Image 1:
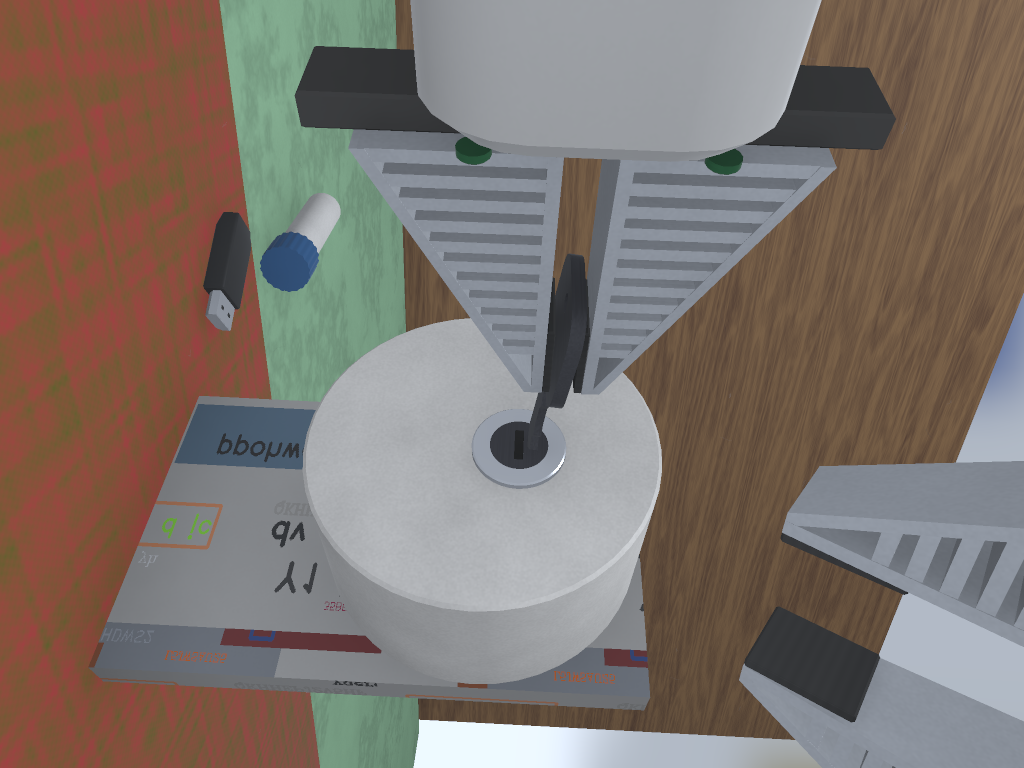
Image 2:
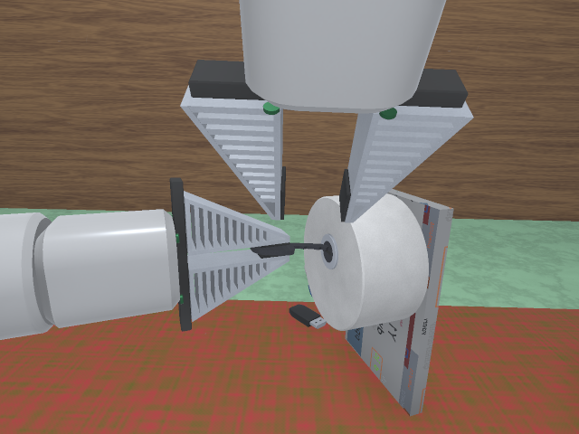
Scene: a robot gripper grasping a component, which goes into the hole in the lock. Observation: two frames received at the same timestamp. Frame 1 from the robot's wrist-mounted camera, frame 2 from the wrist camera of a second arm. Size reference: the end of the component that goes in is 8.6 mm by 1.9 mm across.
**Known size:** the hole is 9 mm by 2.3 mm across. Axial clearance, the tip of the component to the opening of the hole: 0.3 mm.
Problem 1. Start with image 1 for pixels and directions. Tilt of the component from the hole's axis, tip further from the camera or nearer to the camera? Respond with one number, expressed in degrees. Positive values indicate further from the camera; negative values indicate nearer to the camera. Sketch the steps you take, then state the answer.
Tip at (531, 443)
50 mm back along its center line: (575, 295)
If it were straight, that would be at (542, 294)
The difference has a component of 2.2 px further from the camera
At about 3.4 px/mm, that's 2.2 / 3.4 = 0.6 mm
Its tail end leans asin(0.6 / 50) = 1° that way, so its tip points nearer to the camera
Final answer: -1
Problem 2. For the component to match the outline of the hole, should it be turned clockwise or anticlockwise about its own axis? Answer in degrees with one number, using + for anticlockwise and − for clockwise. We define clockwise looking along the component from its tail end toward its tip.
-1
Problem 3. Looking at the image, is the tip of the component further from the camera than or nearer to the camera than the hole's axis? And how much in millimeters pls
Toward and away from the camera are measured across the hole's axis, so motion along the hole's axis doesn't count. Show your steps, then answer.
Image 1: tip at (531, 443), hole at (519, 444)
Image 2: tip at (327, 247), hole at (327, 251)
Let g be the gap along the axis, d the offset away from image 1's camera, and s the offset to the right in image 1
s ≈ 3.1 mm
In image 1 it looks 0.6 mm out along the axis: 0.59 g + 0.81 d - 0.01 s = 0.6
In image 2 it looks -0.1 mm out along the axis: 0.91 g + 0.38 d - 0.18 s = -0.1
Solving: g = 0.3 mm, d = 0.6 mm
Final answer: 0.6 mm further
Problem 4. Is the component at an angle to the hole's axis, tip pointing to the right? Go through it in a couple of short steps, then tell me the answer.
Tip at (531, 443)
50 mm back along its center line: (575, 295)
If it were straight, that would be at (542, 294)
The difference has a component of 32.5 px to the right
At about 5.02 px/mm, that's 32.5 / 5.02 = 6.5 mm
Its tail end leans asin(6.5 / 50) = 7° that way, so its tip points to the left
Final answer: No
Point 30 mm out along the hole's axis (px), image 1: (523, 363)
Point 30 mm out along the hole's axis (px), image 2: (285, 256)
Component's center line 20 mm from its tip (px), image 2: (299, 246)
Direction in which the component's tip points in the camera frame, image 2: [0.93, 0.06, 0.35]
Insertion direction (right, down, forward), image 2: [0.94, -0.07, 0.33]
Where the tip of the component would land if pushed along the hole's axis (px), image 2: (327, 247)
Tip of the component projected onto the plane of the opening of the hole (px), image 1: (531, 443)
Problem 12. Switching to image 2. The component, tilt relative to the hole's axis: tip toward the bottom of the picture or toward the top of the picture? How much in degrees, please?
7 degrees down
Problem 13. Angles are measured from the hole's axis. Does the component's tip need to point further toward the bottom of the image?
No
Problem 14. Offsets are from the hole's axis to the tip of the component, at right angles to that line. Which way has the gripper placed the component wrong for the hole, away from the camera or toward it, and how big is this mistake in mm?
Toward the camera, 0.8 mm.
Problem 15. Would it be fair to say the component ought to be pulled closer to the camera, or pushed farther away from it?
pushed
